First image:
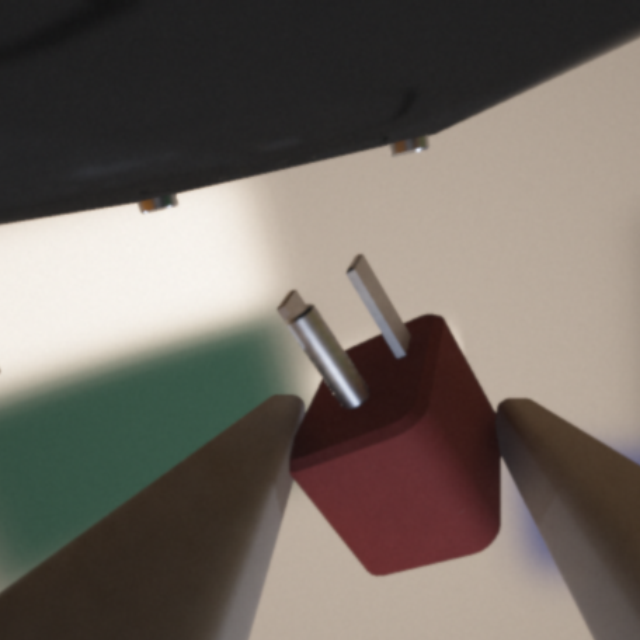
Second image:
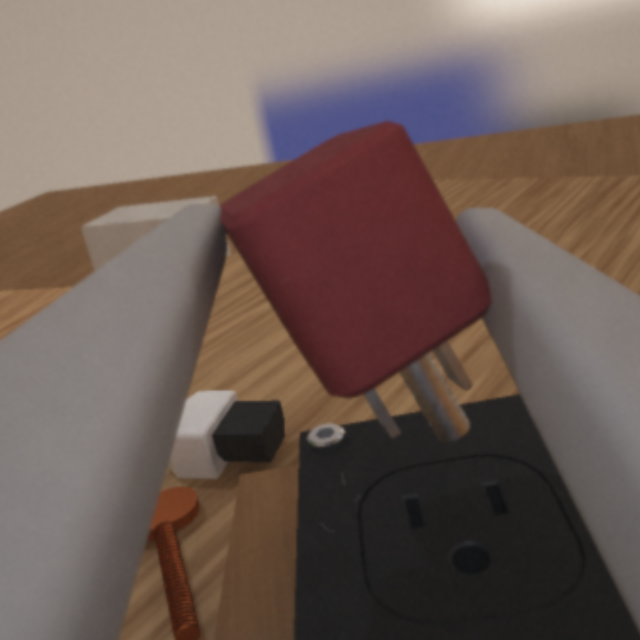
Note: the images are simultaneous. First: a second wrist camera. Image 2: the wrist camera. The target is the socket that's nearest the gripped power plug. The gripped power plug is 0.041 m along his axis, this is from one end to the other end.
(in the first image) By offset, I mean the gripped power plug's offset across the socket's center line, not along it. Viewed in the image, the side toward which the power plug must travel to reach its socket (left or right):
Left

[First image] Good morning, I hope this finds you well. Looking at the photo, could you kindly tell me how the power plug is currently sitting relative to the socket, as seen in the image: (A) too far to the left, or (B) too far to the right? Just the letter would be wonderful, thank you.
B

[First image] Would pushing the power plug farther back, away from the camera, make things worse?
Yes

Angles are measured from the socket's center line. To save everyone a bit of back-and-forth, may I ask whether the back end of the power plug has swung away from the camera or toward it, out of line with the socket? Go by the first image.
Away

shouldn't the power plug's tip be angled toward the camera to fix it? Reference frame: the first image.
no

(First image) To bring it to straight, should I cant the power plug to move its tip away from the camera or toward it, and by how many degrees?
Tip away from the camera, 2.6°

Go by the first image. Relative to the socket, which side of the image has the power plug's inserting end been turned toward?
Left

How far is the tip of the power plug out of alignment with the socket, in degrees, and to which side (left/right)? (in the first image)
19.3 degrees, left

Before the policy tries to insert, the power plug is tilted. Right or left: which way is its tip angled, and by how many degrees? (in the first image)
Left, 19.3 degrees
